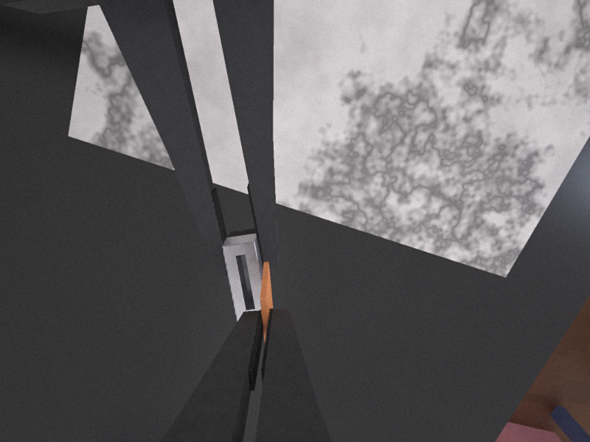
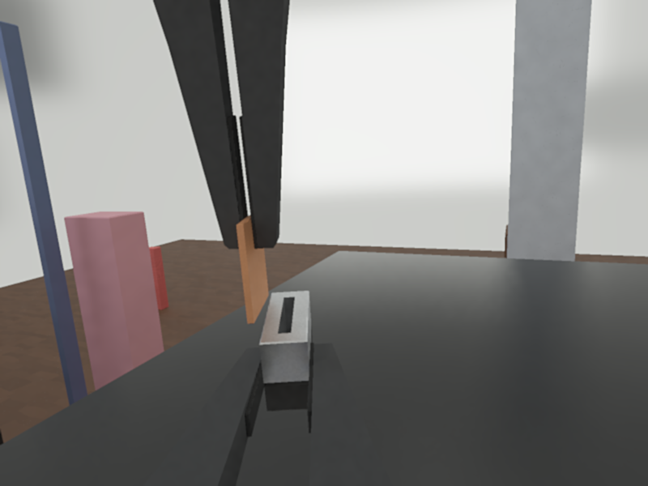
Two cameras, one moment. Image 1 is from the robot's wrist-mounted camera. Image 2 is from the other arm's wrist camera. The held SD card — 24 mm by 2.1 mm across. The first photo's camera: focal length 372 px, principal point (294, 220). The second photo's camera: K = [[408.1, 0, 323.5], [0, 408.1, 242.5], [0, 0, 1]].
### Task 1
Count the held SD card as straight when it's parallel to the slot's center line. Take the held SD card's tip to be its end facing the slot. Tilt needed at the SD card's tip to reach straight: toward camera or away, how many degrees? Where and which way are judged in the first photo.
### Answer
Away, 3.3°
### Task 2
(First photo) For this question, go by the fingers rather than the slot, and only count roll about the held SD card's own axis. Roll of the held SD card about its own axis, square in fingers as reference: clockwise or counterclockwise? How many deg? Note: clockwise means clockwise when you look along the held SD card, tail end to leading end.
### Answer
0.1° clockwise
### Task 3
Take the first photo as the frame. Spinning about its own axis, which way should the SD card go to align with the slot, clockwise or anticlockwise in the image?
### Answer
It should go anticlockwise.
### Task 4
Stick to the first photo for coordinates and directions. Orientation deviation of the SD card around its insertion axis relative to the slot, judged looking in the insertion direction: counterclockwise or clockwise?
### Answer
clockwise
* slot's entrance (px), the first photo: (245, 282)
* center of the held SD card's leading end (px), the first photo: (268, 287)
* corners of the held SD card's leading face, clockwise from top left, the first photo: (263, 262), (268, 261), (273, 311), (268, 311)
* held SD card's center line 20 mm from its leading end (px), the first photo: (267, 310)
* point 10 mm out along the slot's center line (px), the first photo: (243, 292)
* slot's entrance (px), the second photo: (287, 313)
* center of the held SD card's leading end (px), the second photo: (258, 308)
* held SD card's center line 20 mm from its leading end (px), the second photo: (253, 252)
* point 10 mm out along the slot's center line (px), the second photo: (284, 286)
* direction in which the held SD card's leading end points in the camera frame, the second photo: [0.06, 0.97, 0.24]
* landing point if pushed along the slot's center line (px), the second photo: (259, 311)
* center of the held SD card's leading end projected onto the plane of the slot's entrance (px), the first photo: (268, 286)
